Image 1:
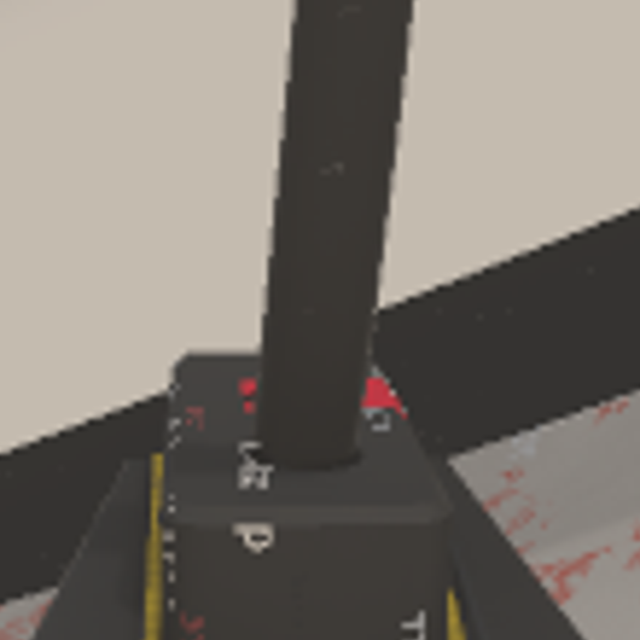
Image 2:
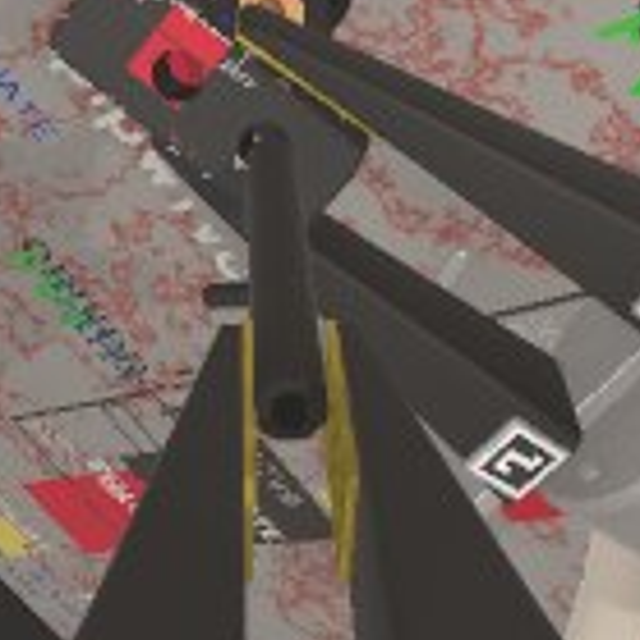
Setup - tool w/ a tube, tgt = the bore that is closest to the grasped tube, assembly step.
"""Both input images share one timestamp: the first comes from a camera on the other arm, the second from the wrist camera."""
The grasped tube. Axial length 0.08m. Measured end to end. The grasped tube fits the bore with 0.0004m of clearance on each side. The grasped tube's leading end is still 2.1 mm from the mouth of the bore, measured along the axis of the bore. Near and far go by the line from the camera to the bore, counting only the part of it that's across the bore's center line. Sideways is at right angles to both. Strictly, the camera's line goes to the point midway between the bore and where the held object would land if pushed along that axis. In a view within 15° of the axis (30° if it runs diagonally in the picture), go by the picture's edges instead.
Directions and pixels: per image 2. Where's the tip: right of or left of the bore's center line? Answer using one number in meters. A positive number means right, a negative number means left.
+0.0022
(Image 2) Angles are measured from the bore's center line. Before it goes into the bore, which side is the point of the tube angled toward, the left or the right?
It's angled toward the left.
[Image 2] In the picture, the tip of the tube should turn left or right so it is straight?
right
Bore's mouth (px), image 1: (307, 454)
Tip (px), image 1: (304, 438)
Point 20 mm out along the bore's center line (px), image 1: (310, 224)
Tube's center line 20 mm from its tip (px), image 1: (331, 213)
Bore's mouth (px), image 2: (265, 147)
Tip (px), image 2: (271, 160)
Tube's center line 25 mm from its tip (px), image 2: (276, 218)
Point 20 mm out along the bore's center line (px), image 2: (242, 183)
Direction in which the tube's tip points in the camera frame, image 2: [-0.01, -0.36, 0.93]
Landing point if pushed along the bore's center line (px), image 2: (273, 157)
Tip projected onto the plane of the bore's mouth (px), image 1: (304, 462)
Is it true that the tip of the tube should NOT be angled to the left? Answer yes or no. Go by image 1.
yes
